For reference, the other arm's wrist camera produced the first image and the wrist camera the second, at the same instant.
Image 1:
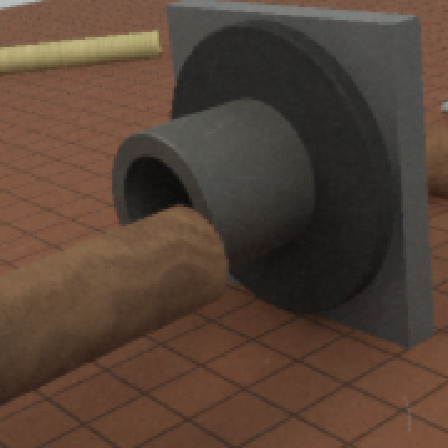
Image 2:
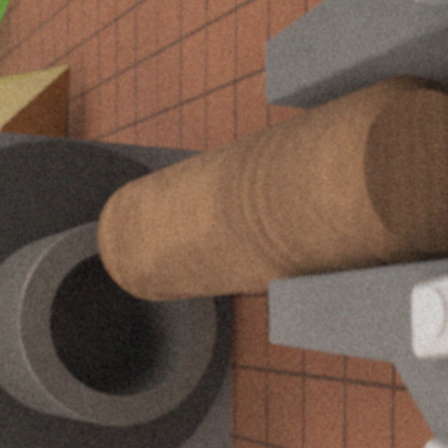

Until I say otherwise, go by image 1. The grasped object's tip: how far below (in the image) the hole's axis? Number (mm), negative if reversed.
11
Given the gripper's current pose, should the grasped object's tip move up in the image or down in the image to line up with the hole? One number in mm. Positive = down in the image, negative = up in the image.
-11
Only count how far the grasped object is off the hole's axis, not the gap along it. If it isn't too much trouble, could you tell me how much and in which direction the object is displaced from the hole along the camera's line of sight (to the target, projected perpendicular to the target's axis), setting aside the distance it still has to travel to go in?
10 mm toward the camera
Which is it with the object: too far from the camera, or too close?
Too close to the camera, 10 mm.
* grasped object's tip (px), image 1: x=200, y=251
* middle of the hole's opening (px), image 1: x=159, y=211
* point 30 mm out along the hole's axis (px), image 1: x=38, y=260
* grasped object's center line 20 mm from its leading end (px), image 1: x=120, y=286
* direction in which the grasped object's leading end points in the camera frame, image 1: [0.73, -0.29, 0.62]
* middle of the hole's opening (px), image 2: x=123, y=322
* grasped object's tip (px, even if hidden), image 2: x=153, y=240
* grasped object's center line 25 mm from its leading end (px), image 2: x=214, y=225
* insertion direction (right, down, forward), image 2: [-0.53, 0.00, 0.85]
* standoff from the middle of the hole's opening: 1 mm
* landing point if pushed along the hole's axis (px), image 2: x=151, y=241
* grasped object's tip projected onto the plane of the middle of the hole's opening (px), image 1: x=205, y=249
